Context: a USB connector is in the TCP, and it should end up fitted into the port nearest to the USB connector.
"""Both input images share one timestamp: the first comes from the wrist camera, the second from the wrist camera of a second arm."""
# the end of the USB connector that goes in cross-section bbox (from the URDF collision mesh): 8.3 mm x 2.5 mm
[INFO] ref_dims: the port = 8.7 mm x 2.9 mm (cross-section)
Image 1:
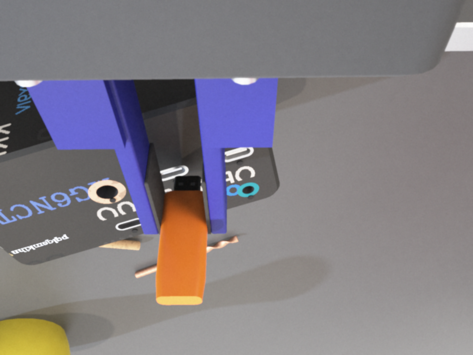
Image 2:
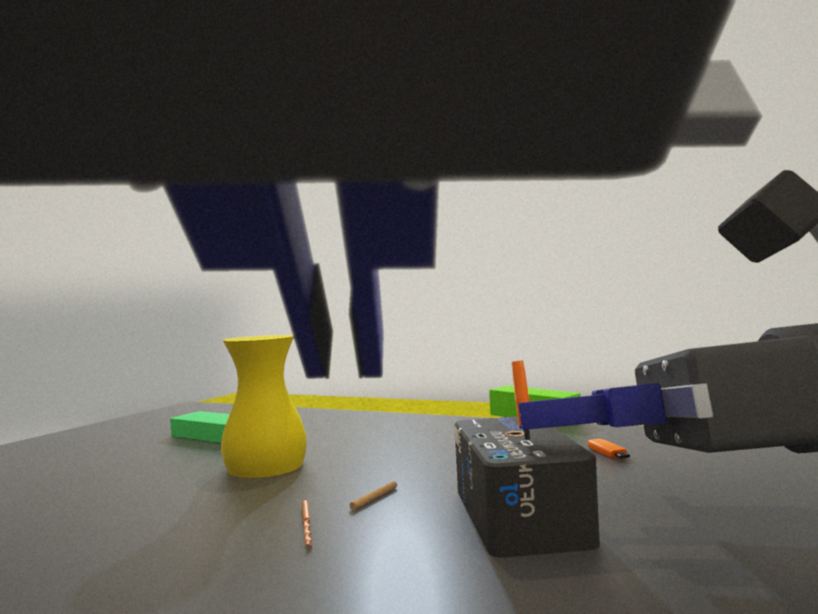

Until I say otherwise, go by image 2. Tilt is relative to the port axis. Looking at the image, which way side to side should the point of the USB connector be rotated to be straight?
Left
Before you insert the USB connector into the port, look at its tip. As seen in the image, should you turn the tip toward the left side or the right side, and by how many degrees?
The left side, 5 degrees
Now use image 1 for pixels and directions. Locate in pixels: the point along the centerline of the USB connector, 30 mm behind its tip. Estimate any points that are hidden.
(181, 266)
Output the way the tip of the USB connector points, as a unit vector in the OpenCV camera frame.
[-0.01, -0.81, 0.59]
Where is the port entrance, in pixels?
(171, 173)
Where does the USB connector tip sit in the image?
(187, 177)
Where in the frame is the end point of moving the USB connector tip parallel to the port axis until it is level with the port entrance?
(186, 170)
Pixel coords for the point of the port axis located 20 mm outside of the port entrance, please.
(179, 224)
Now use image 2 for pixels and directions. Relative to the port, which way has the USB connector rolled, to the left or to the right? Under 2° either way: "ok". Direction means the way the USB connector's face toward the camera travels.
Left
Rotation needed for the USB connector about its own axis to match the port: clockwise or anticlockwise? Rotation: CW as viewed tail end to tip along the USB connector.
Anticlockwise
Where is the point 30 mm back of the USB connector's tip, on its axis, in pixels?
(519, 380)
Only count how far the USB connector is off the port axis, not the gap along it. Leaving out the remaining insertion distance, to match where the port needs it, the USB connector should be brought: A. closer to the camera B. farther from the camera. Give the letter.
B
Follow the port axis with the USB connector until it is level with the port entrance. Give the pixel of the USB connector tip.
(527, 445)
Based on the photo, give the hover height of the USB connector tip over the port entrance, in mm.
3.0 mm
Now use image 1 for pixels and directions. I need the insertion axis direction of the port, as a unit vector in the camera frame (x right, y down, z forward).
[-0.20, -0.75, 0.64]
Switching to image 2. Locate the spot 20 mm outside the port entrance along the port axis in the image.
(525, 404)
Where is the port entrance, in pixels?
(526, 443)
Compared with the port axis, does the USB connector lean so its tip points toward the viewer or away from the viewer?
Toward
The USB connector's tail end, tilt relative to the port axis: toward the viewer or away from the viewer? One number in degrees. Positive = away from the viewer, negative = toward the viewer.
11
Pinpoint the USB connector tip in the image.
(527, 439)
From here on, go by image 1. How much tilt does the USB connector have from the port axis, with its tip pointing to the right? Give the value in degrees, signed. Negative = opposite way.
11
